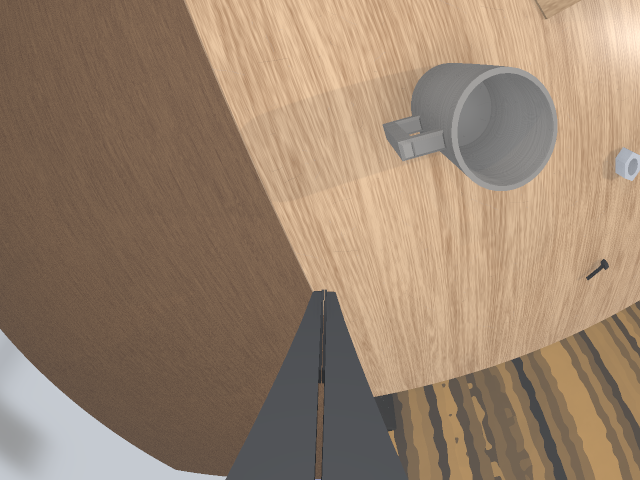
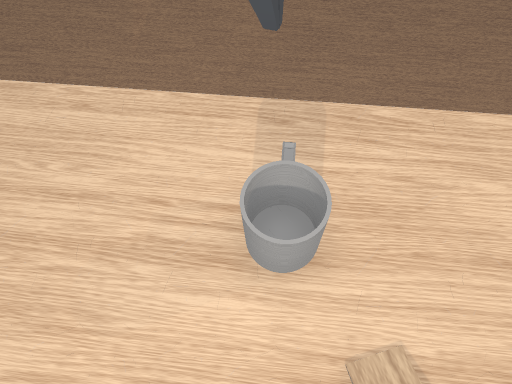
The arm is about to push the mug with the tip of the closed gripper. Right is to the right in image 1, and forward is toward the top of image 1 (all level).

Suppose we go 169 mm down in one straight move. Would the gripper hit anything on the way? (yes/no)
yes
